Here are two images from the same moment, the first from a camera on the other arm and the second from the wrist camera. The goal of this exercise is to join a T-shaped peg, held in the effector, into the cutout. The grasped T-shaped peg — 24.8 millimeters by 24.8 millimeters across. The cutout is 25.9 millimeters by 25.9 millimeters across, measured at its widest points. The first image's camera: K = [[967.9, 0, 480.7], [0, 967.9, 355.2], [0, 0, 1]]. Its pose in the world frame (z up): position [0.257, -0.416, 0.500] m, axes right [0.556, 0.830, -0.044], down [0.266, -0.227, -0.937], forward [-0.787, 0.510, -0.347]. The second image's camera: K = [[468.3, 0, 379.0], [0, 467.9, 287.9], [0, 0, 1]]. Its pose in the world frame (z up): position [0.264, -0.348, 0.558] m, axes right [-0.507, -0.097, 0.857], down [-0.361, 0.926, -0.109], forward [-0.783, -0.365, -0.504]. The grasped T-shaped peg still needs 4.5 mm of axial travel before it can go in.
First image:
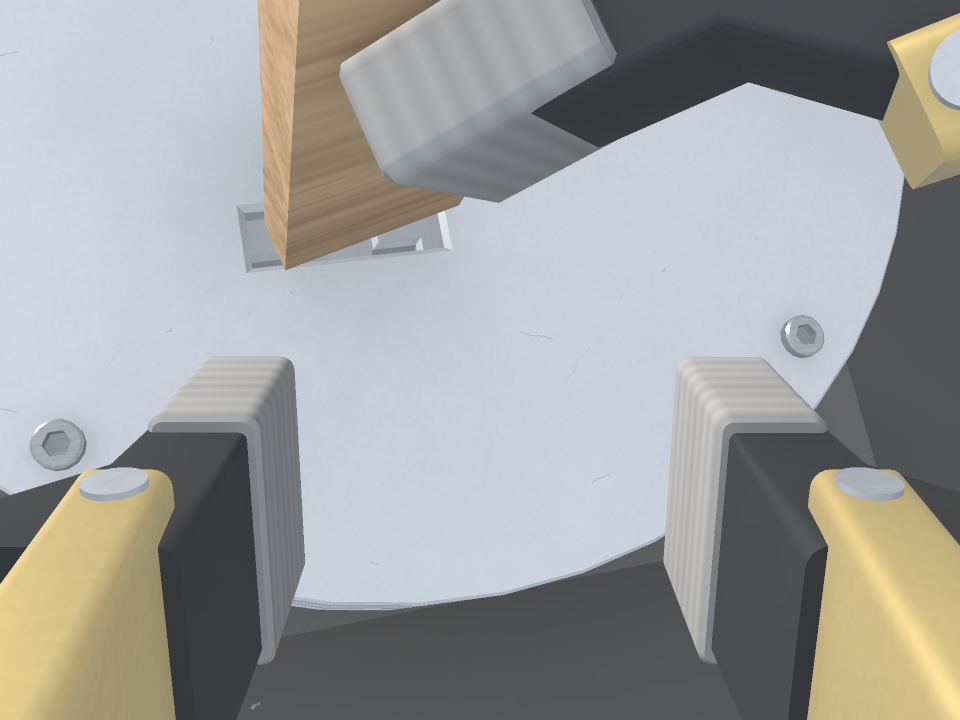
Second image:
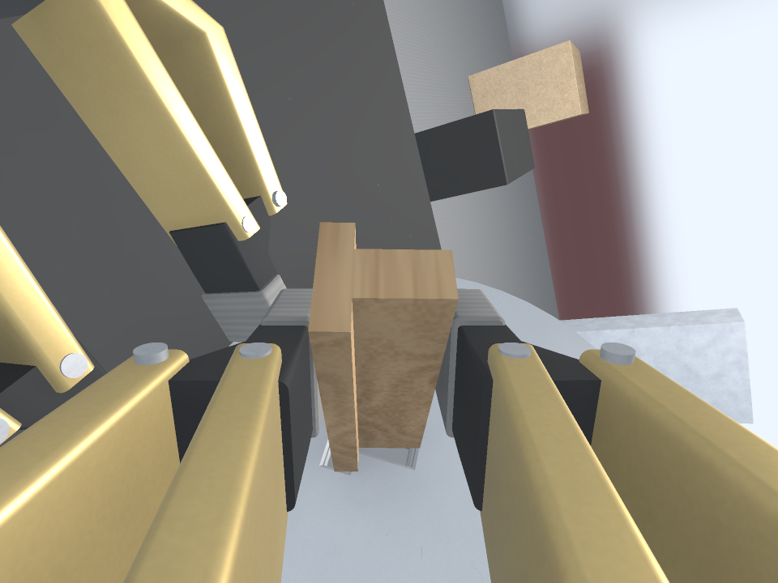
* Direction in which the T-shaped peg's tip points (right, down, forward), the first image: [-0.21, 0.17, 0.96]
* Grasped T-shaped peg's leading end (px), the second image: x=377, y=429
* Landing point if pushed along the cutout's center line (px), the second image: x=376, y=434
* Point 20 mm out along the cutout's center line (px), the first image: x=345, y=90
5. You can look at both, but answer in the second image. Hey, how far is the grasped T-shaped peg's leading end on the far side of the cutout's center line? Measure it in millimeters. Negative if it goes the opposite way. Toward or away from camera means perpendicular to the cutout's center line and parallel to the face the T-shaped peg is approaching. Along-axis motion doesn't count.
0.1
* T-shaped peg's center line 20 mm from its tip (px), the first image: x=348, y=86
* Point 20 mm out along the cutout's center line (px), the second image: x=384, y=410
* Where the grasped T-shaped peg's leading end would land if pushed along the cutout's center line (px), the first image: x=335, y=167
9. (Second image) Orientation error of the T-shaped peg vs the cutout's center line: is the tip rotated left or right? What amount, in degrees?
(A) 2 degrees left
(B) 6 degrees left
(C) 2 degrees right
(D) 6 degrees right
D
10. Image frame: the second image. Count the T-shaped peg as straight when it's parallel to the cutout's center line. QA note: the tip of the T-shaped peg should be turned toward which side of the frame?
Left
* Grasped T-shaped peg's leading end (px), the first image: x=337, y=152
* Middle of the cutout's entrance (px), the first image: x=336, y=167
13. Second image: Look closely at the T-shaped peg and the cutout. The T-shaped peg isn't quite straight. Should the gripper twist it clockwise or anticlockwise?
clockwise
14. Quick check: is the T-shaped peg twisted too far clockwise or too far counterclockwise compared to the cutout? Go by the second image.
counterclockwise
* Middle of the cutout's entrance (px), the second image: x=376, y=434
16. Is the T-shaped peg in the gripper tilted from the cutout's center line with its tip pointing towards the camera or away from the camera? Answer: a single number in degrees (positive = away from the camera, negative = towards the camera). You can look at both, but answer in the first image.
6
